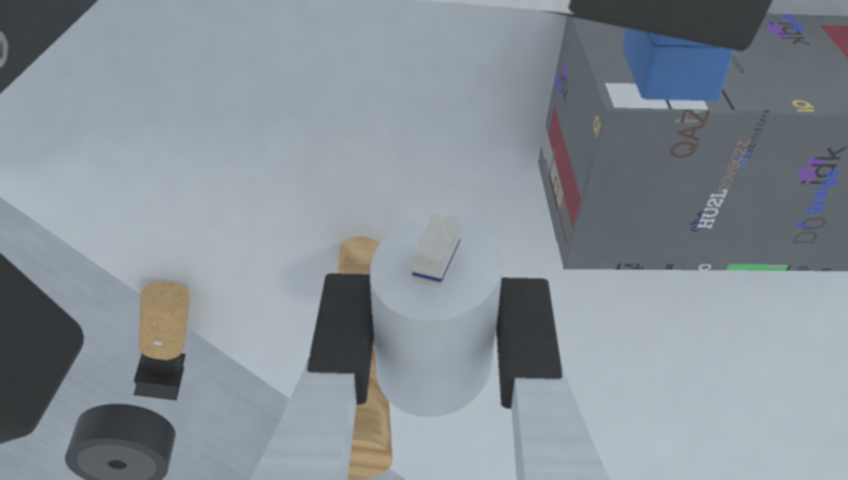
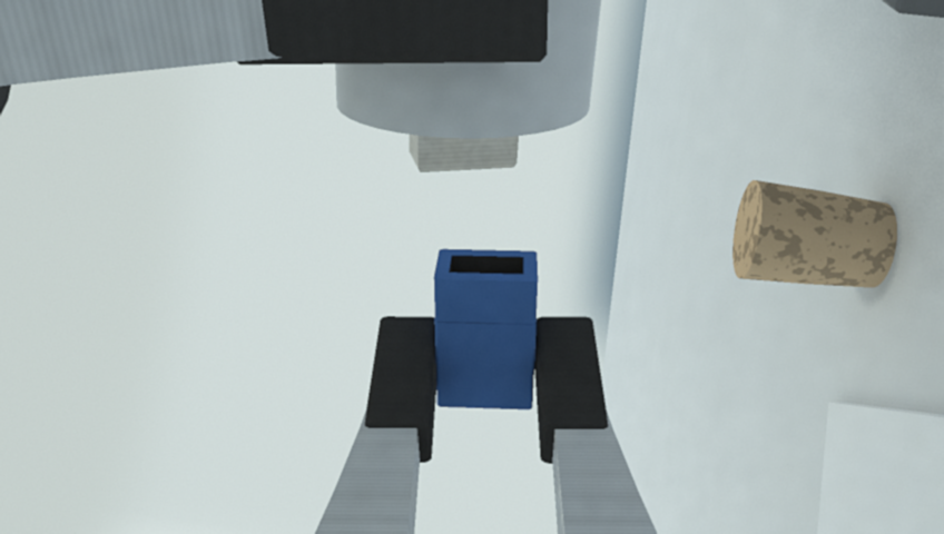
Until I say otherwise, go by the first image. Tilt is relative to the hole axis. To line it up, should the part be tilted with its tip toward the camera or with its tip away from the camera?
Tilt it 2.4° with its tip away from the camera.
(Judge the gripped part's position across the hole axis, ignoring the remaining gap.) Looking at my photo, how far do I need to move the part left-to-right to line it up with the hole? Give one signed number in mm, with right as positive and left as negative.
+30.5 mm
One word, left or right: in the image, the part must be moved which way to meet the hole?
right
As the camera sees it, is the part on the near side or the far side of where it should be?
the near side
